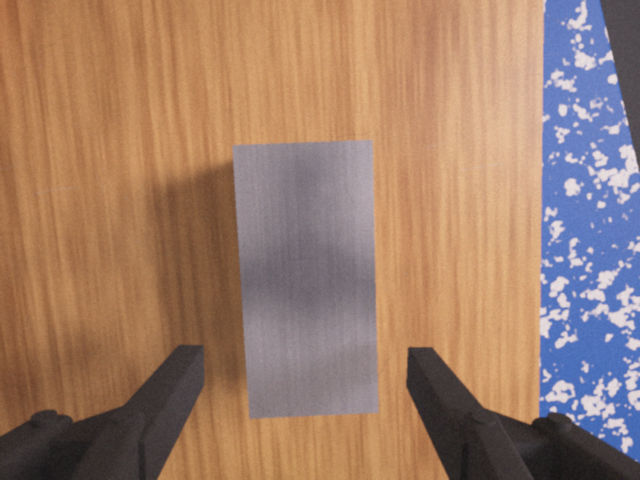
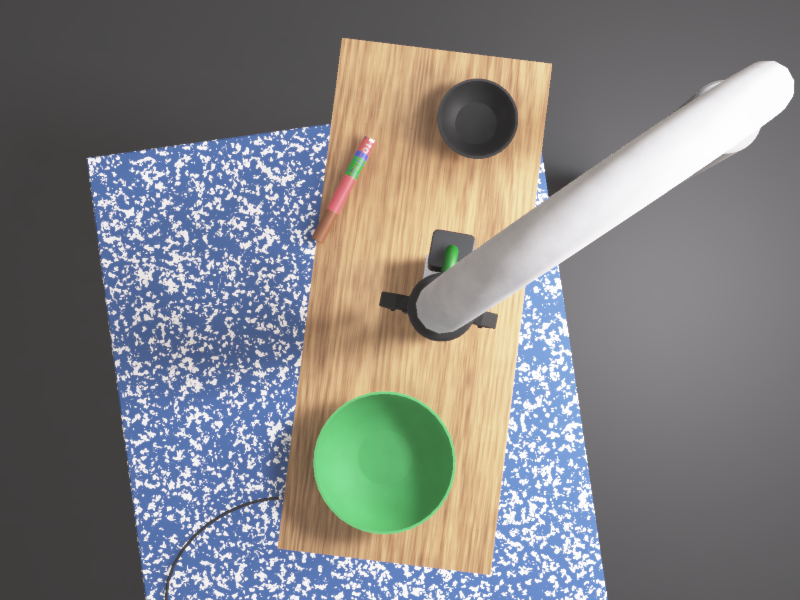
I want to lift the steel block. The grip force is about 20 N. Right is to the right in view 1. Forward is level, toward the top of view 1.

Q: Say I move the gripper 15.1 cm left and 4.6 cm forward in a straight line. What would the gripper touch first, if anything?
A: Nothing
